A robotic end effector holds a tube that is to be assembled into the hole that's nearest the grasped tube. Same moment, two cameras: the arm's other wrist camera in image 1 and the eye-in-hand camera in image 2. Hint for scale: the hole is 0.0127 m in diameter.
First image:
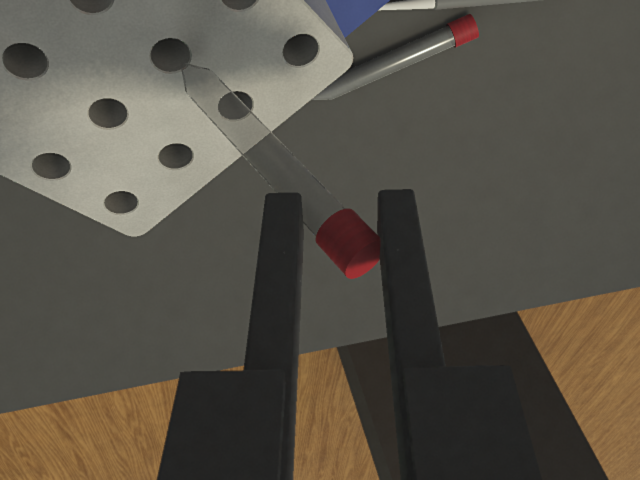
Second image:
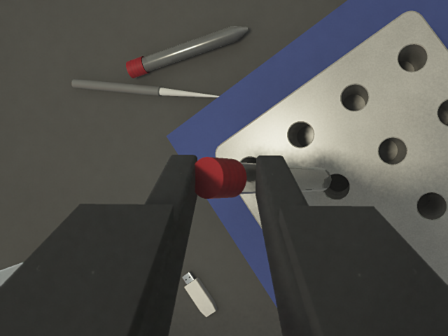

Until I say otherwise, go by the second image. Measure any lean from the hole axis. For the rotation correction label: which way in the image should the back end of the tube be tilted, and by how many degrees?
Right, 21.1°
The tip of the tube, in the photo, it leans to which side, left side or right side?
right
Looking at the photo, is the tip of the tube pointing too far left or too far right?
It's pointing too far right.
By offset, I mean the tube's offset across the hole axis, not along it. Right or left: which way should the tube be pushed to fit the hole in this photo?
It should be pushed to the right.
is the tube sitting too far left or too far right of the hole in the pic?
too far left
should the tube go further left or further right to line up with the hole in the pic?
further right
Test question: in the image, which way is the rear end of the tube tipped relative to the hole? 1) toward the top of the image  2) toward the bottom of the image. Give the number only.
1
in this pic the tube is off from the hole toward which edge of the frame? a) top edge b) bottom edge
a
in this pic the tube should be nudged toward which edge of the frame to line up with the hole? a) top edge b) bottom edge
b
